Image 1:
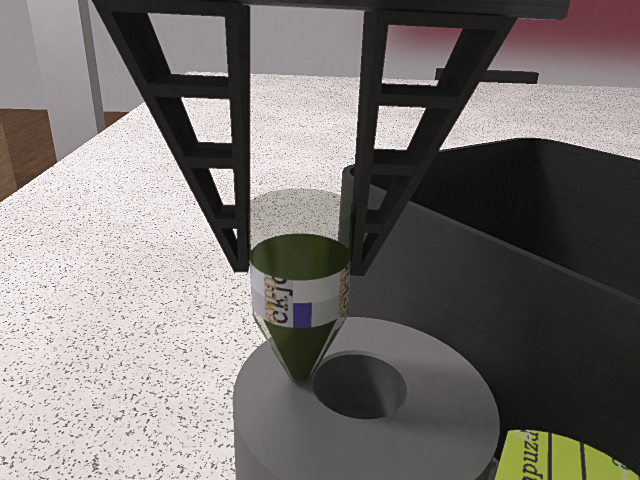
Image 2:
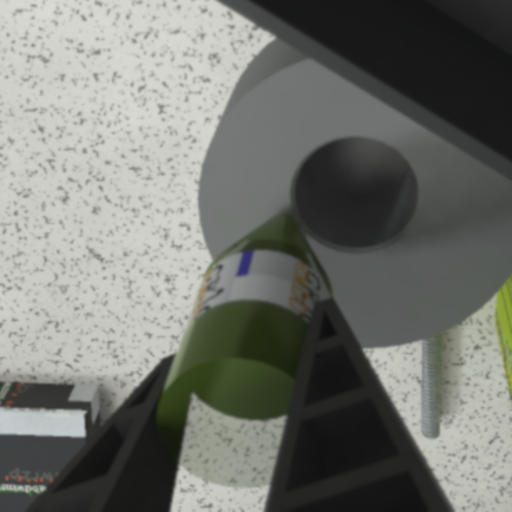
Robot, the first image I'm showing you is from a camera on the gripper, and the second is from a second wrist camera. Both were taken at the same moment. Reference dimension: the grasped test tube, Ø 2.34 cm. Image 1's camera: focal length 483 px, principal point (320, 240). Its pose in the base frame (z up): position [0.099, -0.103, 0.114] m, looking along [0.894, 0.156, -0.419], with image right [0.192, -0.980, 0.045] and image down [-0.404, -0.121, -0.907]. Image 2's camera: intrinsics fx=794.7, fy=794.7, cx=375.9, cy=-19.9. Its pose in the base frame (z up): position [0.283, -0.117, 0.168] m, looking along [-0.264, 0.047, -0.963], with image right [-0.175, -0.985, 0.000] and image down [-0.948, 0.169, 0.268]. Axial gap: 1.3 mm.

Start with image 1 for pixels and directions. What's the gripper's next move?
Move the grasped test tube 16 mm right and 1 mm to the far side. Then guide it straight in.
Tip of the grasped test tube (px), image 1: (300, 376)
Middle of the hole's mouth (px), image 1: (360, 381)
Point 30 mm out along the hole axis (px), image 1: (370, 283)
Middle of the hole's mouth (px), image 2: (356, 195)
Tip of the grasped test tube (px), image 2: (282, 226)
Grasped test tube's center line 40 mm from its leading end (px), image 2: (248, 379)
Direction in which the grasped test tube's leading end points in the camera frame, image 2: [0.02, -0.29, 0.96]
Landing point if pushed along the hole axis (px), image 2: (283, 222)
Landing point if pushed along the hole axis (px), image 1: (300, 380)
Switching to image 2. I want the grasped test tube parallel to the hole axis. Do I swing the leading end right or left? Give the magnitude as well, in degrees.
Left, 1 degree
